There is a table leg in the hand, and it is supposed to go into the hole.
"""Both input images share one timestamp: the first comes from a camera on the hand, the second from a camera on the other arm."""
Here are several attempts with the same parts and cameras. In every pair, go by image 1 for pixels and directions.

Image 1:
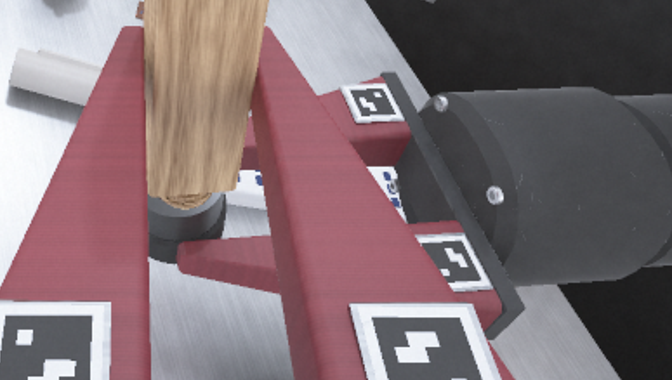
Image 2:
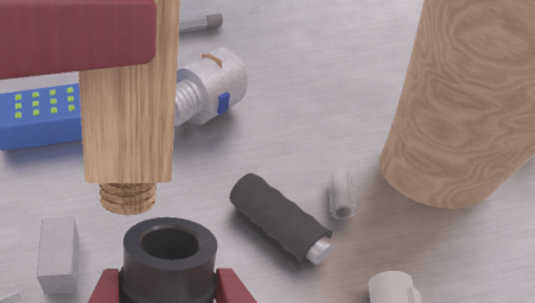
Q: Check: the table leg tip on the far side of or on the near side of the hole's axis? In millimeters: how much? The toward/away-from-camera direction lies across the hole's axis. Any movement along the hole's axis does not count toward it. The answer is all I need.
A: Near side, 12.4 mm

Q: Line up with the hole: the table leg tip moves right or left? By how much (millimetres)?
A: Left, 2.1 mm
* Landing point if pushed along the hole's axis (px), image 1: (182, 212)

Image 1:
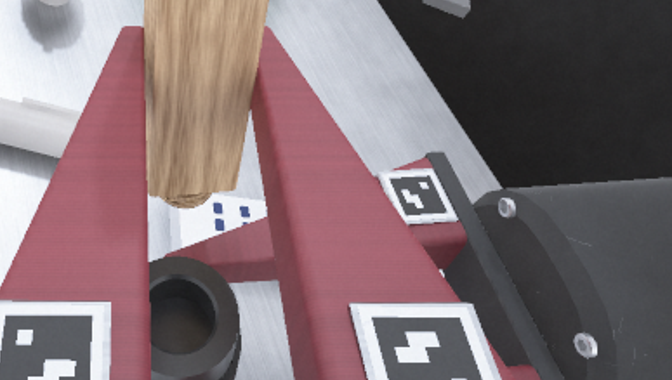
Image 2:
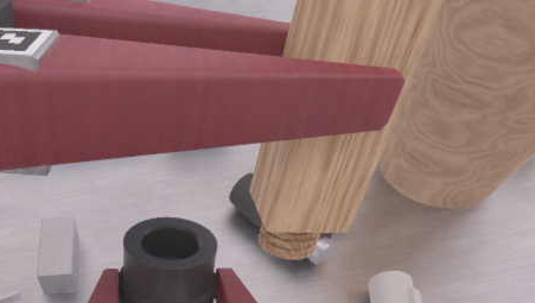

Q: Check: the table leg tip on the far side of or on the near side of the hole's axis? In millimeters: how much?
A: Far side, 32.7 mm

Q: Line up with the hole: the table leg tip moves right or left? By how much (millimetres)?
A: Left, 0.6 mm
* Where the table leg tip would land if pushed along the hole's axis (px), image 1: (183, 191)

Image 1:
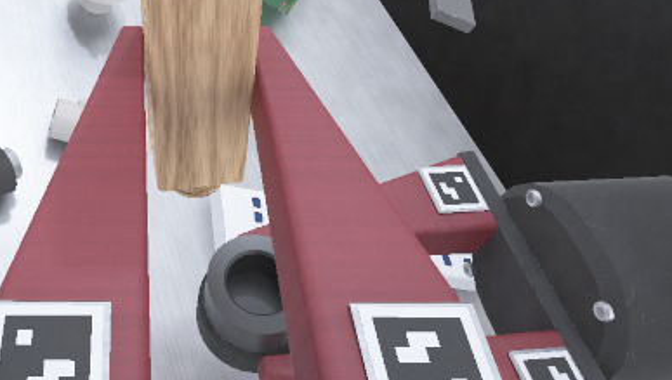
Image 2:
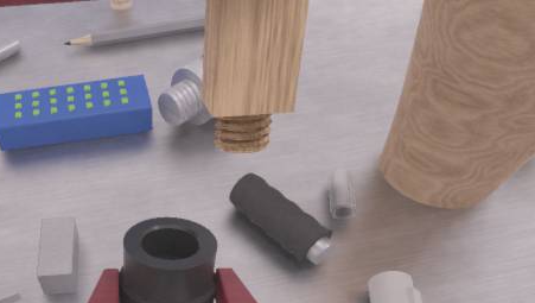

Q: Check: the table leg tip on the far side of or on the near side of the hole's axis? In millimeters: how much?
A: Far side, 14.1 mm

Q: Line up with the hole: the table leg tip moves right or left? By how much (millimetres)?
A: Right, 21.8 mm
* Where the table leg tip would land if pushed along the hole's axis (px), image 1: (189, 219)
